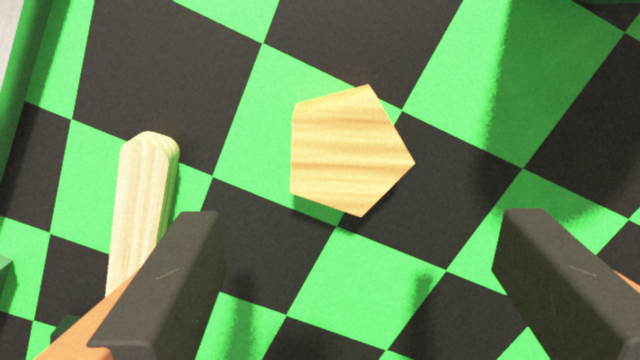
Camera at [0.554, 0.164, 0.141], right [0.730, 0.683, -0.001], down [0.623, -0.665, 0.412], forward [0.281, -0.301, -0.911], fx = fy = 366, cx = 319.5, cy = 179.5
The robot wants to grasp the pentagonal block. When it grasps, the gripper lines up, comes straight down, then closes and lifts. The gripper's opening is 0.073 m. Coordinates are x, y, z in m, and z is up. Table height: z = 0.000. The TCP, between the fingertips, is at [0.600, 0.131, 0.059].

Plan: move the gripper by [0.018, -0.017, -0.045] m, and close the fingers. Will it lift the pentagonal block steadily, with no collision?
No.

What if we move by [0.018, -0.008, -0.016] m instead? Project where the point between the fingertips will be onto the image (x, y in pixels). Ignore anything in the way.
[375, 262]

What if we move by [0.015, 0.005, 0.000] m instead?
[410, 262]

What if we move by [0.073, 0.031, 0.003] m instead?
[611, 326]

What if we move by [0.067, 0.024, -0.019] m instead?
[539, 280]
